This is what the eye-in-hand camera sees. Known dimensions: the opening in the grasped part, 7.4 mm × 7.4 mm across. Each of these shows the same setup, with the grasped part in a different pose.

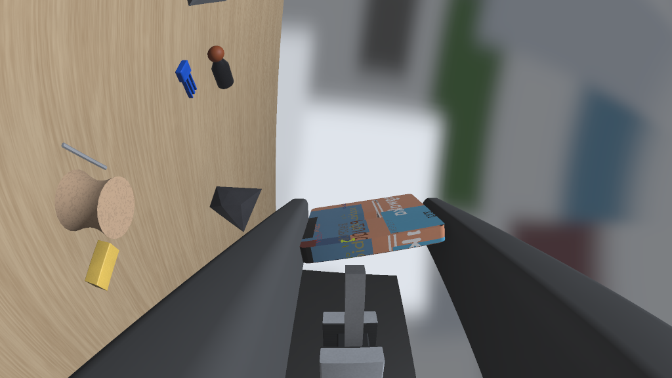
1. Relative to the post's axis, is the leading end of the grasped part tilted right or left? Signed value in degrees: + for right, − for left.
9
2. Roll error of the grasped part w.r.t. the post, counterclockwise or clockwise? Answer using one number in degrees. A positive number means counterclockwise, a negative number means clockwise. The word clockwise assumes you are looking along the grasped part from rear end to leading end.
0
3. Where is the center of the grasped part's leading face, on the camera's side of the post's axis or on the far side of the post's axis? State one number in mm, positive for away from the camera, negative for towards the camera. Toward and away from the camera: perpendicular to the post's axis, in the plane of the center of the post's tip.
-1.5
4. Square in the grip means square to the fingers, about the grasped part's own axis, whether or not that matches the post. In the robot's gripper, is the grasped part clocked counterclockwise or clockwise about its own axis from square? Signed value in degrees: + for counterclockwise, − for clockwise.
0
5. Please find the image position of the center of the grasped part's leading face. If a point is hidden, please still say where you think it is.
(368, 229)
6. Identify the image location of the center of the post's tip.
(355, 269)
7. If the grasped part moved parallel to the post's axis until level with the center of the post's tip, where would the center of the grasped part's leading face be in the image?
(367, 271)
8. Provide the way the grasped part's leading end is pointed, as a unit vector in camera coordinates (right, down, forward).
[0.15, 0.97, 0.20]

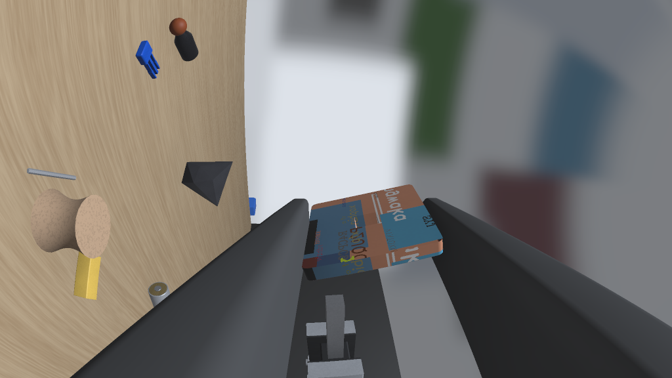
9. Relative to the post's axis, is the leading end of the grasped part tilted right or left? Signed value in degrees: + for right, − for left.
13
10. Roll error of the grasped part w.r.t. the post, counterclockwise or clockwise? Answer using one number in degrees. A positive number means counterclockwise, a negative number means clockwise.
-6
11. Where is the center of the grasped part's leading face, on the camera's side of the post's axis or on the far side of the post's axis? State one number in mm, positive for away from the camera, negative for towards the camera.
1.7
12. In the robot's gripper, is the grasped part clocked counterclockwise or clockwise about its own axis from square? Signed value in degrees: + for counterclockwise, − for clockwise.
0
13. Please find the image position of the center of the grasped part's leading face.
(368, 232)
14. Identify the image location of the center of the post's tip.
(334, 301)
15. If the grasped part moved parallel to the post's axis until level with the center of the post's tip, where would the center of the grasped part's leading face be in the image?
(363, 298)
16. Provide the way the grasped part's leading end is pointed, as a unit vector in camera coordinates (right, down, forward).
[0.23, 0.89, 0.39]

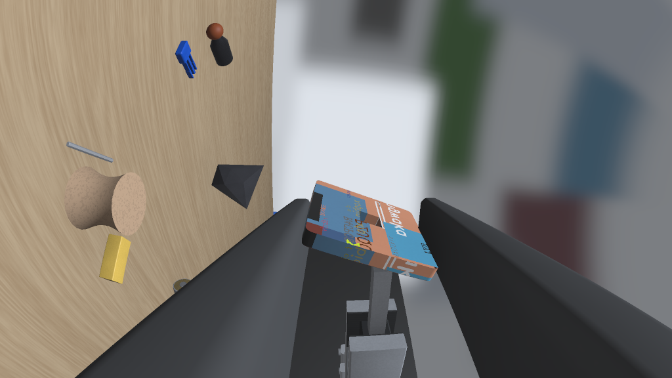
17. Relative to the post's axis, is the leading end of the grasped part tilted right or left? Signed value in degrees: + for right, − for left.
-20
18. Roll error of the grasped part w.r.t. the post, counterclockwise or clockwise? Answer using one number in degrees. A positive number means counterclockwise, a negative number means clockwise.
-1
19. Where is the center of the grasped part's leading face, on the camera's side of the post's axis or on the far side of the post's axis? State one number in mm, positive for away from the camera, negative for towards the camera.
-8.3
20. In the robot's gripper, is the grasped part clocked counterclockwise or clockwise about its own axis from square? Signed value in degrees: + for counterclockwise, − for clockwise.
0
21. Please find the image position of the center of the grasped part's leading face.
(364, 231)
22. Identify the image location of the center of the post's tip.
(381, 266)
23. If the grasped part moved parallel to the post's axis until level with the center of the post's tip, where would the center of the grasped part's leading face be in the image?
(362, 278)
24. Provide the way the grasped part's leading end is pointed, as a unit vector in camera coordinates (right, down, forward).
[-0.34, 0.88, 0.33]

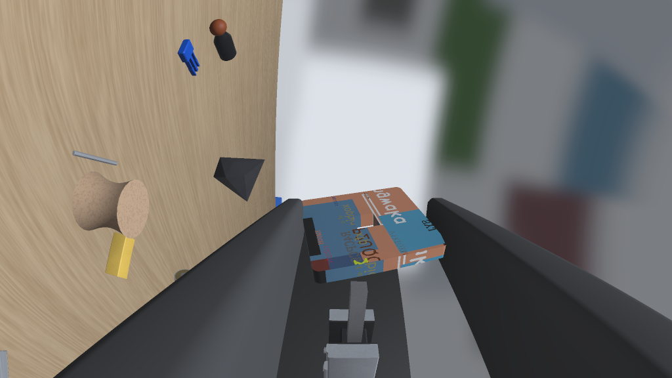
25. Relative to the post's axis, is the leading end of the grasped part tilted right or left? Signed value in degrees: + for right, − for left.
4
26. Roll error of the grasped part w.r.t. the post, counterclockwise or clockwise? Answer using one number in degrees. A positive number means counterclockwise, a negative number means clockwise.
12
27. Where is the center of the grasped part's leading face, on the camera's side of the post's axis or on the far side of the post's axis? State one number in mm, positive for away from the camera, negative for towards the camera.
-11.7
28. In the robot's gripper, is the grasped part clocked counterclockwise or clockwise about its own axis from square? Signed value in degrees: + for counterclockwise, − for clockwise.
12
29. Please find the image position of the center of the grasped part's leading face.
(365, 232)
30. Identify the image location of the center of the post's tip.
(359, 286)
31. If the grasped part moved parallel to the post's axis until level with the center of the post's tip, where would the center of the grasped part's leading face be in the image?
(359, 305)
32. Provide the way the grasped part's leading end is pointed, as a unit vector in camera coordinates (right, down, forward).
[0.06, 0.89, 0.45]

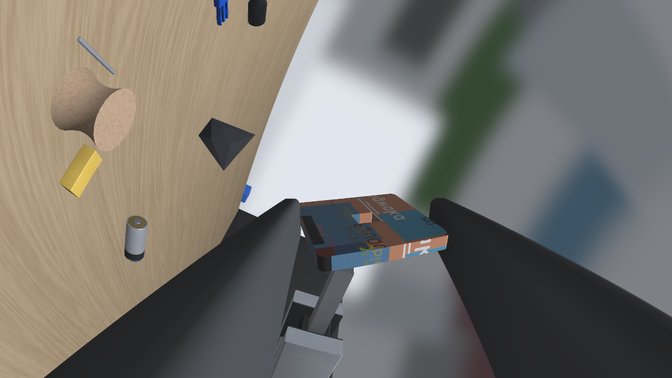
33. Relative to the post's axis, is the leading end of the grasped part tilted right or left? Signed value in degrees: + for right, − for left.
20
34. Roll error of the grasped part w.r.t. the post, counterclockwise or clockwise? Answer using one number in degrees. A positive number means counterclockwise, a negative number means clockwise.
16
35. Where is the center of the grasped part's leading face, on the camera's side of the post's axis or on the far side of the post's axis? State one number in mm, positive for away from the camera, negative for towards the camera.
-4.1
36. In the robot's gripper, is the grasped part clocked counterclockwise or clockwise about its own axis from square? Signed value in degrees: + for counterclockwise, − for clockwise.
16
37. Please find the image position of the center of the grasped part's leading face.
(365, 231)
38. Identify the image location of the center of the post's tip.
(344, 266)
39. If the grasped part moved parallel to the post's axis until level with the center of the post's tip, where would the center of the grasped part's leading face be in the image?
(345, 273)
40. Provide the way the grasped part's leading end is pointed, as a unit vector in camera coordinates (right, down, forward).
[0.01, 0.95, 0.31]

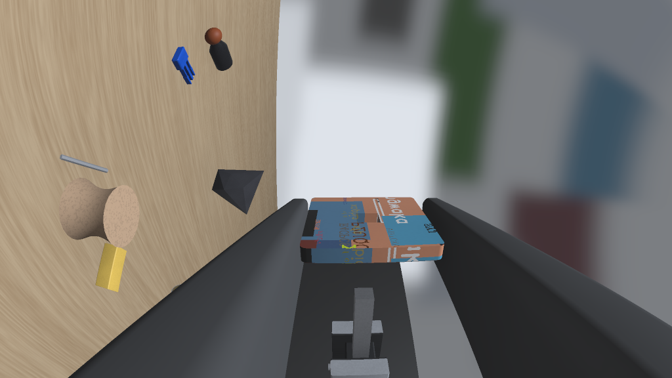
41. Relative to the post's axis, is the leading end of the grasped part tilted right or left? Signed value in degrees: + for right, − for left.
0
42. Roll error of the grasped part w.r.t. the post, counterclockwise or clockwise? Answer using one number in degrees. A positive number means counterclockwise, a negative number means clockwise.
0
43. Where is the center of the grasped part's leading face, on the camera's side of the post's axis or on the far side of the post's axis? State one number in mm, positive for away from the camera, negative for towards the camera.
0.0
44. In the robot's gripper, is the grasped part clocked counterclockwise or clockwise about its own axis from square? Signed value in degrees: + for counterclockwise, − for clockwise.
0
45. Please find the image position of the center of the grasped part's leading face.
(367, 231)
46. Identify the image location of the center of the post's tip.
(364, 293)
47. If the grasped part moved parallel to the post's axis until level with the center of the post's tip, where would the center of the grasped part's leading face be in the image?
(364, 293)
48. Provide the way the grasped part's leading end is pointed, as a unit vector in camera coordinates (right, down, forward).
[0.01, 0.95, 0.31]

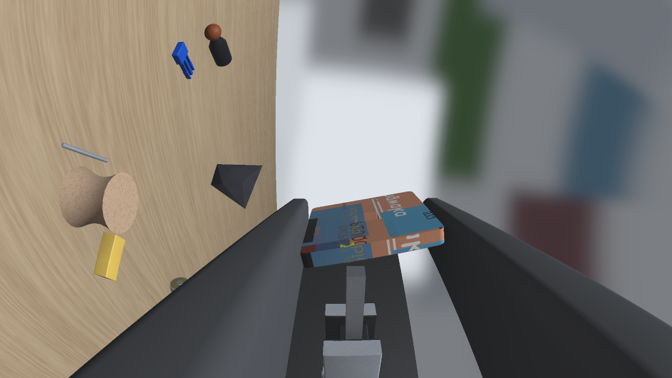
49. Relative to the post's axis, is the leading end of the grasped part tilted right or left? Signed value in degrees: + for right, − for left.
11
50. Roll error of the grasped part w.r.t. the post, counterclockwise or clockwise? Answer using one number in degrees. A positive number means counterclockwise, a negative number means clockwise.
0
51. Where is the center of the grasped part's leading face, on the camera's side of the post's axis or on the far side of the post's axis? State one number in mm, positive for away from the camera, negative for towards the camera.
-4.8
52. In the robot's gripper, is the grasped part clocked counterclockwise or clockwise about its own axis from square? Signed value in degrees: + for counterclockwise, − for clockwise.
0
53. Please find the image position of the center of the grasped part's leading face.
(368, 230)
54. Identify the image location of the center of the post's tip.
(355, 271)
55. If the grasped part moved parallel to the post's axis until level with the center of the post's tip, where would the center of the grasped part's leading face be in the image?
(366, 278)
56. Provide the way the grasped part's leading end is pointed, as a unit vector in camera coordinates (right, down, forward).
[0.18, 0.95, 0.24]

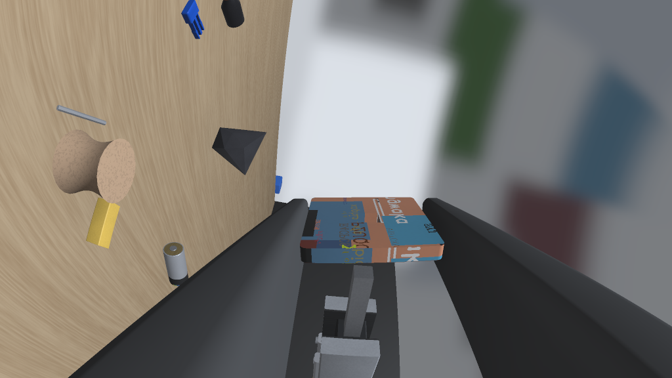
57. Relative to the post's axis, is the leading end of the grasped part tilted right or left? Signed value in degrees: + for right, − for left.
6
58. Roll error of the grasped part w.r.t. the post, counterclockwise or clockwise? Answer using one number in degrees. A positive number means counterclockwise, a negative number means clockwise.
1
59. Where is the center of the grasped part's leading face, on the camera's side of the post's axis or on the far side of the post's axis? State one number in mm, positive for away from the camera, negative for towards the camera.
1.3
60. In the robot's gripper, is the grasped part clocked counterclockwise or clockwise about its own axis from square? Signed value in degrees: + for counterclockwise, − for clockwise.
0
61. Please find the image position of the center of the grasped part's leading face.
(367, 231)
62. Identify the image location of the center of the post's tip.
(363, 271)
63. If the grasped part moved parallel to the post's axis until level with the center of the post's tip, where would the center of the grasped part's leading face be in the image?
(360, 269)
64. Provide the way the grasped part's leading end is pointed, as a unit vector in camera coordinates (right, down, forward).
[0.01, 0.95, 0.31]
